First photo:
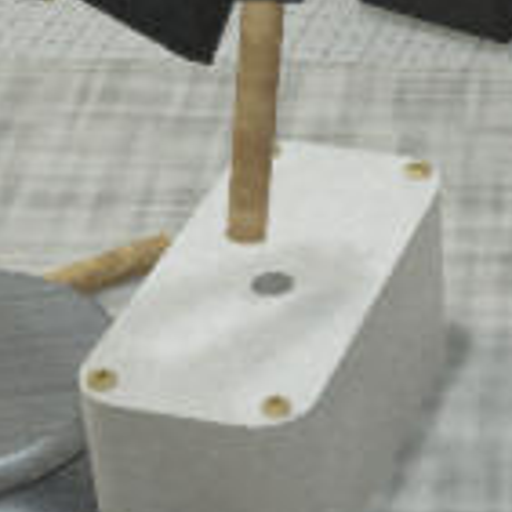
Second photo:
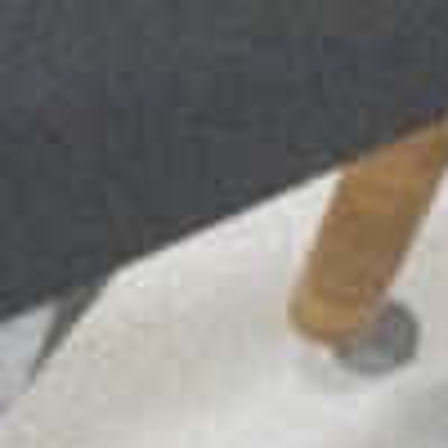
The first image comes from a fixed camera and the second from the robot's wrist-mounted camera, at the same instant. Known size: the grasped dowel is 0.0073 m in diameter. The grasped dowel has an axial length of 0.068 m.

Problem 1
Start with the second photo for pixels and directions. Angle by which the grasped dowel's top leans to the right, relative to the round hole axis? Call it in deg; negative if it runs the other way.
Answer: 9

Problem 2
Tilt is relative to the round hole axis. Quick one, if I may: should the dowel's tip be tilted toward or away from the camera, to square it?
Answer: Away

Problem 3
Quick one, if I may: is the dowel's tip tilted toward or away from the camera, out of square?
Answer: Toward

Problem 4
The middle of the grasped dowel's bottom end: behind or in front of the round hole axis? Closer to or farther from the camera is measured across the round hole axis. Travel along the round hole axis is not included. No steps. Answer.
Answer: in front

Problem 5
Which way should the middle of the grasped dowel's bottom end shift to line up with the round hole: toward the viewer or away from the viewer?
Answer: away
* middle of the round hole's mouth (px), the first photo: (272, 284)
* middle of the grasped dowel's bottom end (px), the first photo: (246, 236)
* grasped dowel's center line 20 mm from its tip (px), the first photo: (253, 132)
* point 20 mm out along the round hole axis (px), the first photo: (264, 190)
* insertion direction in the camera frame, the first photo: [-0.03, 0.81, 0.58]
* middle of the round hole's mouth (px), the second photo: (376, 335)
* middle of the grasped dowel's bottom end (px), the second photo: (332, 308)
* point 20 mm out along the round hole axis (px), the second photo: (391, 250)
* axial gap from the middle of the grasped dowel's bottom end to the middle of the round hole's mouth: 12.0 mm
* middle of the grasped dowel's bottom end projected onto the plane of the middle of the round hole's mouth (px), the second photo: (328, 356)
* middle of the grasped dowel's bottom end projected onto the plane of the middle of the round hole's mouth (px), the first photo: (251, 292)

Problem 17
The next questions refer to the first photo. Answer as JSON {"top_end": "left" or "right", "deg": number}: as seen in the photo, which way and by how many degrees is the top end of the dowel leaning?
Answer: {"top_end": "right", "deg": 8}

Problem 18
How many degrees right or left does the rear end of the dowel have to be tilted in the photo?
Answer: 8° left.

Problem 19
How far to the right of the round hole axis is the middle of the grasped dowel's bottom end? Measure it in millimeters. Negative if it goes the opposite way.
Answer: -4.0

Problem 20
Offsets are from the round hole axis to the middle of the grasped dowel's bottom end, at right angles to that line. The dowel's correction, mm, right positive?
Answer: 4.0 mm
